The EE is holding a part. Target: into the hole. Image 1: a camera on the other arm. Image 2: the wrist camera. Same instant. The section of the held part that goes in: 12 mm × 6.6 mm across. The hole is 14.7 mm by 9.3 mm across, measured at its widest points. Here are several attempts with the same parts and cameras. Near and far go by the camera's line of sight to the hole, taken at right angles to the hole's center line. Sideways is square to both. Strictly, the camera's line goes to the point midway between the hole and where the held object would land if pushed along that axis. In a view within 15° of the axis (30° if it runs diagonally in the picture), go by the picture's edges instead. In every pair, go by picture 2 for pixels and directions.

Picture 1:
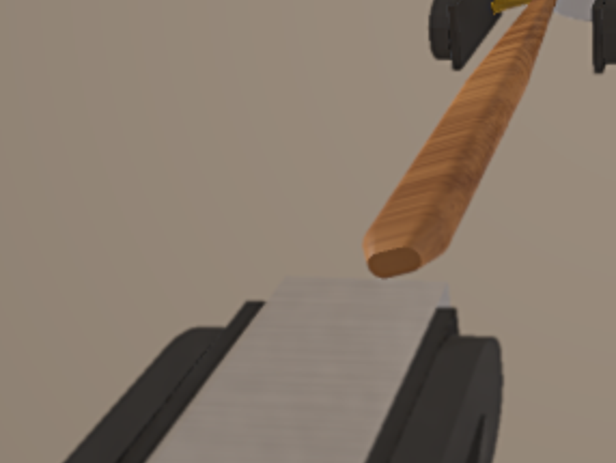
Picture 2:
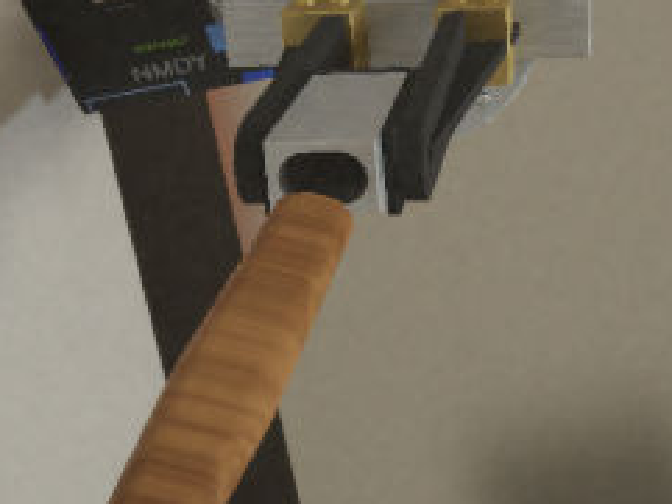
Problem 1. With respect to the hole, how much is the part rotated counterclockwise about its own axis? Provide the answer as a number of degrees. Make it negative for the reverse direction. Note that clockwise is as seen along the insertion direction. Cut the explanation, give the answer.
-17.7
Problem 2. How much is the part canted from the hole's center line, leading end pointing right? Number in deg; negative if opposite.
0.0
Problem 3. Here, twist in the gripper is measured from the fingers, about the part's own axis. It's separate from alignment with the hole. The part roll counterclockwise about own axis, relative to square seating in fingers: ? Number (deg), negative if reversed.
-17.7
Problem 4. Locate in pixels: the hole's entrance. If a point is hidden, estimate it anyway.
x=322, y=179

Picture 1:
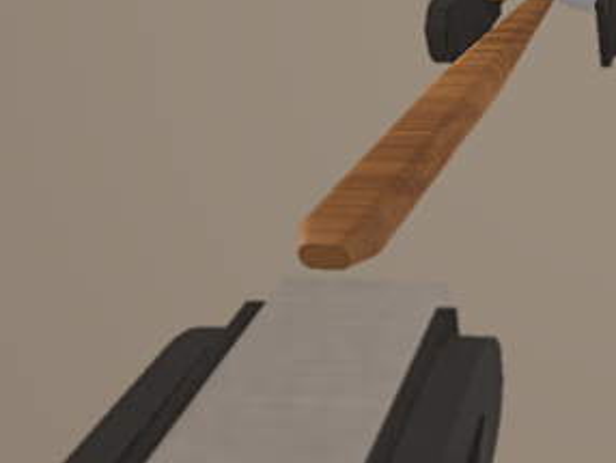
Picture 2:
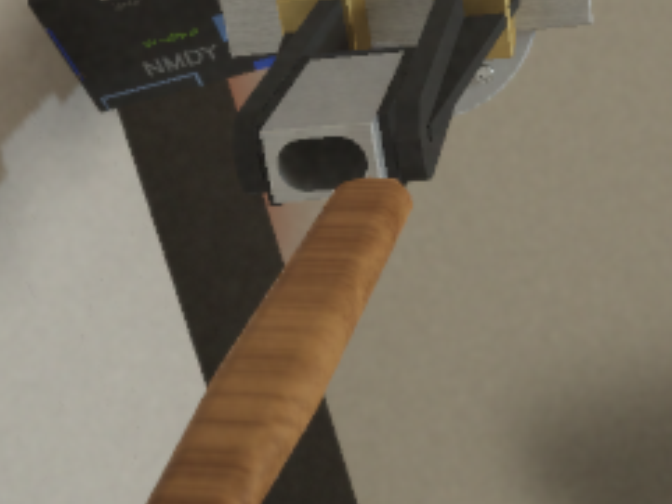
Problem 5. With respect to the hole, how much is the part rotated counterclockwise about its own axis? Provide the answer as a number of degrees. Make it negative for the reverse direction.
-3.8
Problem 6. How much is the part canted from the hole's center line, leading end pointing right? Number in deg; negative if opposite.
4.3
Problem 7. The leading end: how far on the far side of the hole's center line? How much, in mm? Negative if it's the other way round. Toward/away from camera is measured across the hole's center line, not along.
-5
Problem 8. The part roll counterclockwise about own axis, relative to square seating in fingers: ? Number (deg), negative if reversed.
0.0
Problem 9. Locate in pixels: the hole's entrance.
x=322, y=164

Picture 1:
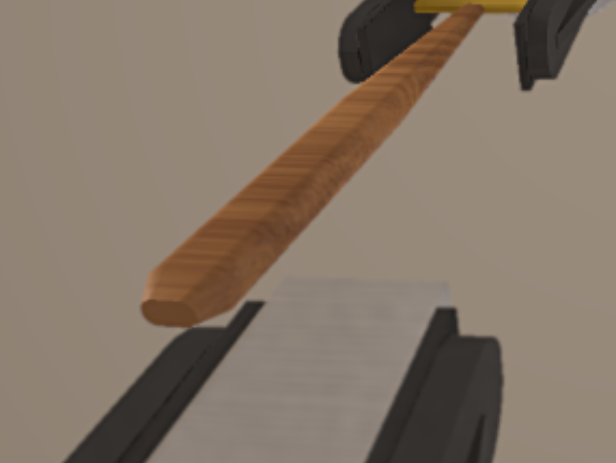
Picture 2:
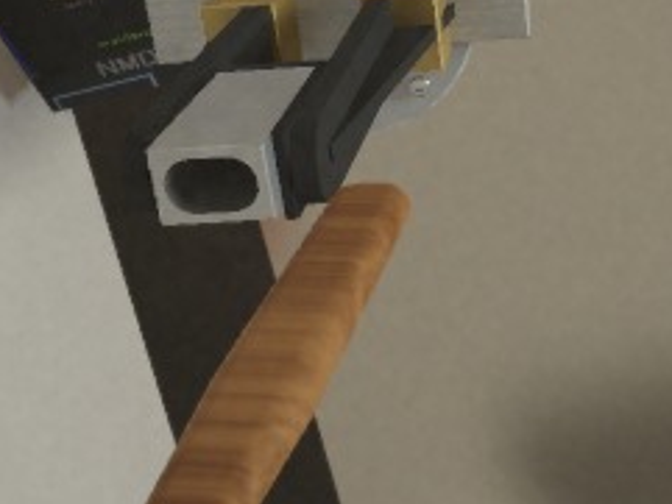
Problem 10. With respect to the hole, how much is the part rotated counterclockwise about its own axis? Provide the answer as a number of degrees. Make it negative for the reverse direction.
-2.7
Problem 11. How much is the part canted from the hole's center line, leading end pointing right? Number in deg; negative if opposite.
4.3
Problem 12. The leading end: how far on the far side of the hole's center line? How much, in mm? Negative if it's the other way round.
-13
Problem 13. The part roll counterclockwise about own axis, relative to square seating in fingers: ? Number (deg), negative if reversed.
0.0
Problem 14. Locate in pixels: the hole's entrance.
x=211, y=185

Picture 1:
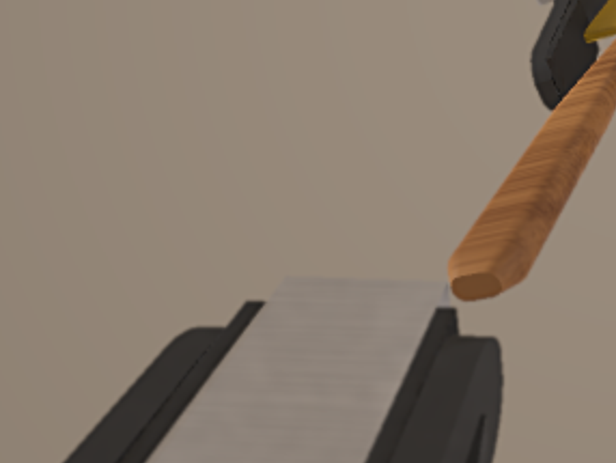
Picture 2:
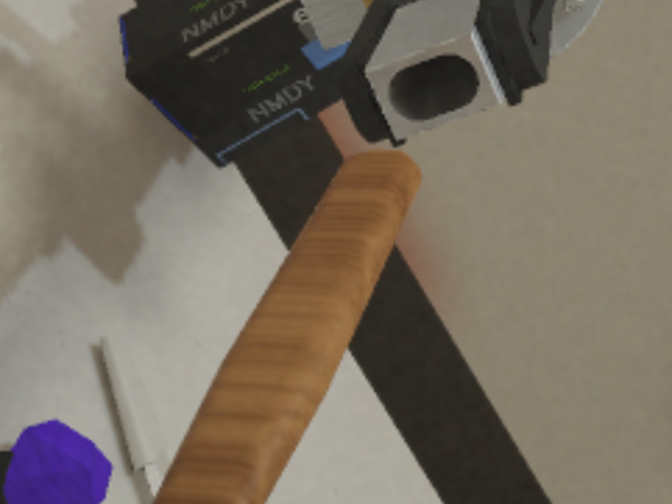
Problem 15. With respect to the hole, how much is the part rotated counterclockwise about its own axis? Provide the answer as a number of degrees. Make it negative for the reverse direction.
-19.2
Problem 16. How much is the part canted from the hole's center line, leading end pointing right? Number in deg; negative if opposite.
4.0
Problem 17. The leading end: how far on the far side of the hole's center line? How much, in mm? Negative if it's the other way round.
9
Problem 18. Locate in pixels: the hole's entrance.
x=433, y=88

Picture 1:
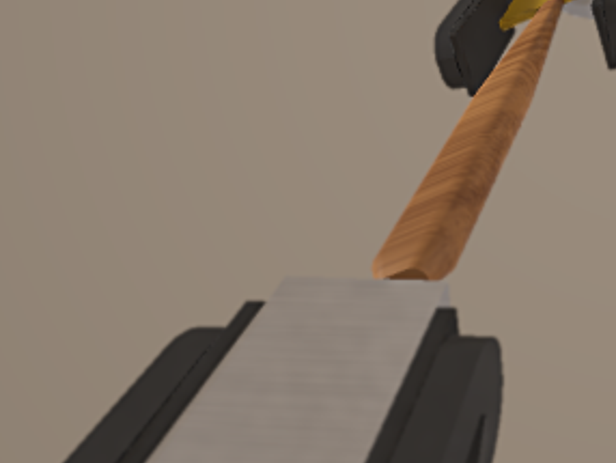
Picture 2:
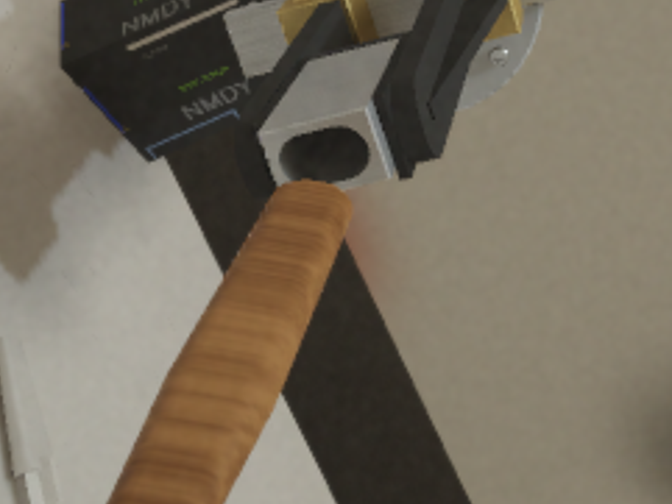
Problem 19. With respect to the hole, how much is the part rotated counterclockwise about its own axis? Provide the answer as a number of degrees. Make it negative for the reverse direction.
-25.8
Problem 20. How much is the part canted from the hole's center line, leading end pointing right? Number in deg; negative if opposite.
0.0
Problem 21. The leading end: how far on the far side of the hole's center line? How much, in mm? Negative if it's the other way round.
1
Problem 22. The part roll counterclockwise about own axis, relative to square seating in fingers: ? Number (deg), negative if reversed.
-12.7
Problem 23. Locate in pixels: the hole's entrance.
x=324, y=157

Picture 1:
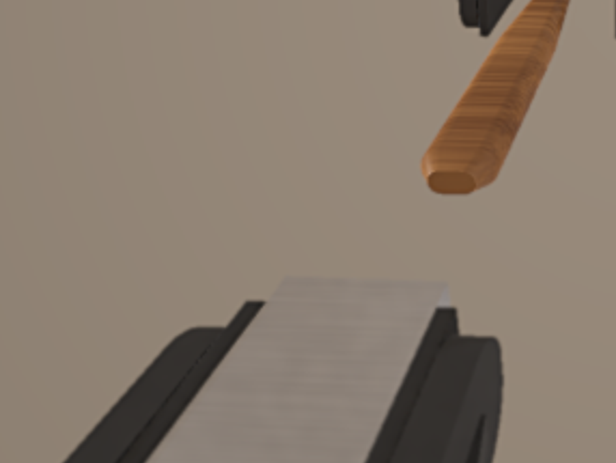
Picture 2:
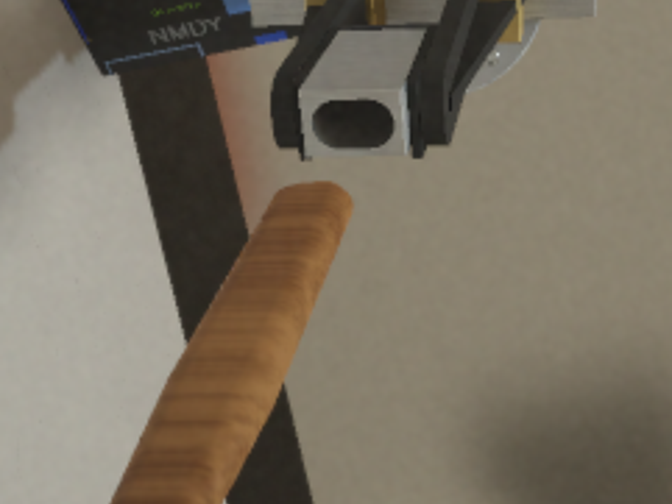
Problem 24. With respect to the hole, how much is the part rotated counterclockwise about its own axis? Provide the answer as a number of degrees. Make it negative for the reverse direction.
0.0
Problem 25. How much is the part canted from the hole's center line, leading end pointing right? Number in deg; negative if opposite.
0.0
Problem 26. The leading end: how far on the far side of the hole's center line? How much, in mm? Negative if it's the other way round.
0
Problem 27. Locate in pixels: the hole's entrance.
x=353, y=124
